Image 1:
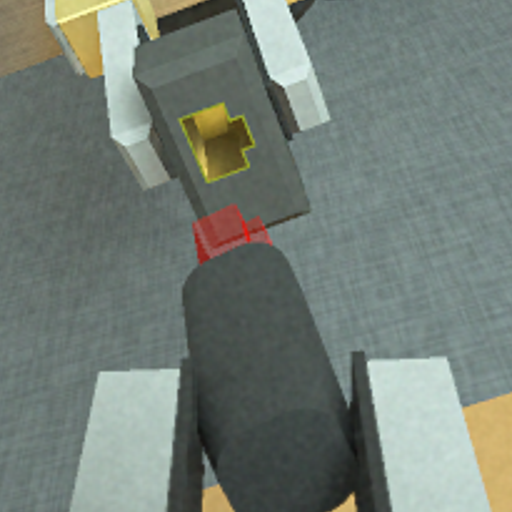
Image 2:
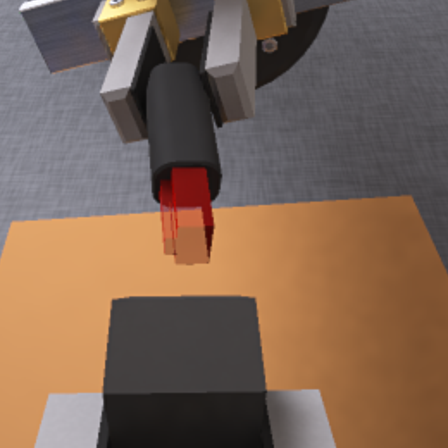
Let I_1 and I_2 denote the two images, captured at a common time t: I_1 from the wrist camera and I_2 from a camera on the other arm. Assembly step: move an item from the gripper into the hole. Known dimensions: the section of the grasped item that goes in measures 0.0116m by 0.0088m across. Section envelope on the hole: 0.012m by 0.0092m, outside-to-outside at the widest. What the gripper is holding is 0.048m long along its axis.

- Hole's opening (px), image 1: x=214, y=143
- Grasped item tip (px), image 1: x=230, y=246
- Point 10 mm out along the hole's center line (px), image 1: x=218, y=172
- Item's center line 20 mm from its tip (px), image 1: x=248, y=316
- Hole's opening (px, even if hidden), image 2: x=192, y=349
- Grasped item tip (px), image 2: x=194, y=246
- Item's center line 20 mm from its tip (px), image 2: x=184, y=169
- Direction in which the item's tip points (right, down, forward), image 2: [0.10, 0.76, -0.64]
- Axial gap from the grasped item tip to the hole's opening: 25.1 mm
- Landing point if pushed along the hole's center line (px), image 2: x=197, y=363
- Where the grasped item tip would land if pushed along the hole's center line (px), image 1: x=218, y=164
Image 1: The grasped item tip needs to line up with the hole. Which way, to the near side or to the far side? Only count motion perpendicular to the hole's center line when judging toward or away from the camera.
Near side
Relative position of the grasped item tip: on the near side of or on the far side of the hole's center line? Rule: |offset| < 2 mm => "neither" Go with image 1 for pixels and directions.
Far side
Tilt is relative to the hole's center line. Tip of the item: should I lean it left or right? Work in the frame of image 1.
Right.
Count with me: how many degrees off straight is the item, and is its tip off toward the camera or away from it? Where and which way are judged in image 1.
8 degrees, away from the camera.
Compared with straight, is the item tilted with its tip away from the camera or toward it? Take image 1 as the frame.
It's tilted with its tip away from the camera.
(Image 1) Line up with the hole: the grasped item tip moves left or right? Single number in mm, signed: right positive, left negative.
-0.2
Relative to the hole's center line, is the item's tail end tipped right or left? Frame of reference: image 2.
Left
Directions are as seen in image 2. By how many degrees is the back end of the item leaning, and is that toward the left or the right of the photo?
4°, toward the left.
